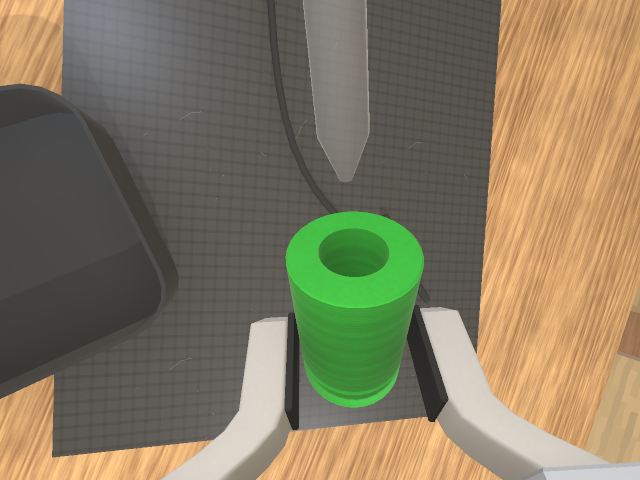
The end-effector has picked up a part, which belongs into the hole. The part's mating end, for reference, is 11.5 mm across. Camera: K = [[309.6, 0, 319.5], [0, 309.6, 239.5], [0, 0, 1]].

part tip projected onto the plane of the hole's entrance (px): [346, 181]
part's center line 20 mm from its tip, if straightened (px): [346, 89]
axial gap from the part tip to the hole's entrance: 0.4 mm
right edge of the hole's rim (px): [389, 251]
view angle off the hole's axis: 47°
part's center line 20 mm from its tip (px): [340, 85]
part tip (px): [346, 179]
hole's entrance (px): [353, 250]
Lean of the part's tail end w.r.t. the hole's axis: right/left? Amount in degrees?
left, 4°
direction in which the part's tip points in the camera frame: [0.10, 0.87, 0.49]
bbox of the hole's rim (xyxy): [318, 228, 389, 277]
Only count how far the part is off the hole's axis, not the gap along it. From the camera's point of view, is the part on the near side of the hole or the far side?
The far side.
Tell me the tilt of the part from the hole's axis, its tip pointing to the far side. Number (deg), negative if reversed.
-12
